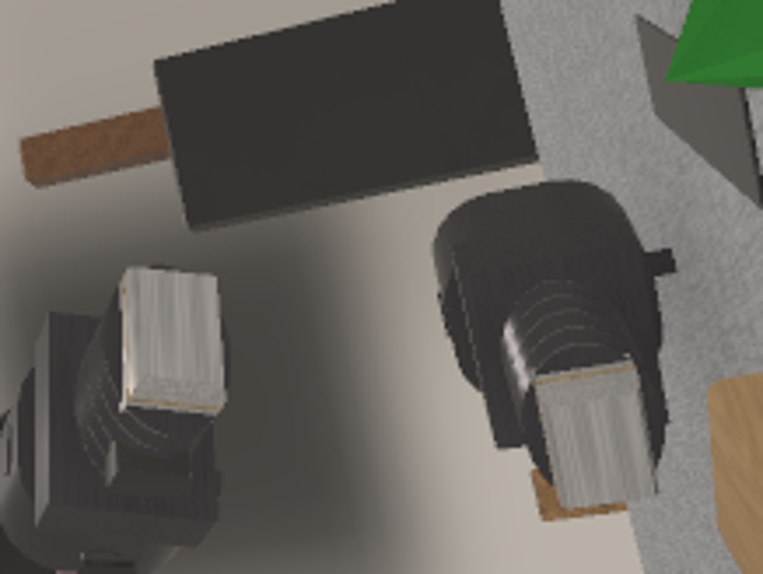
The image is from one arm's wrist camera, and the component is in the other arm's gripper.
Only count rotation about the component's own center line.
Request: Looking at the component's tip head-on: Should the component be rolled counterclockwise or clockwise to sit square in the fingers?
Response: counterclockwise

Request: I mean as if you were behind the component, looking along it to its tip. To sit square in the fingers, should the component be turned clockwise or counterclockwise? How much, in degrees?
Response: clockwise, 4°

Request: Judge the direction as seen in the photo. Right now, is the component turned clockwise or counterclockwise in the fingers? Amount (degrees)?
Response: clockwise, 4°

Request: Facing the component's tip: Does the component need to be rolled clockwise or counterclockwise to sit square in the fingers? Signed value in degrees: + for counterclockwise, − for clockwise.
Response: 4
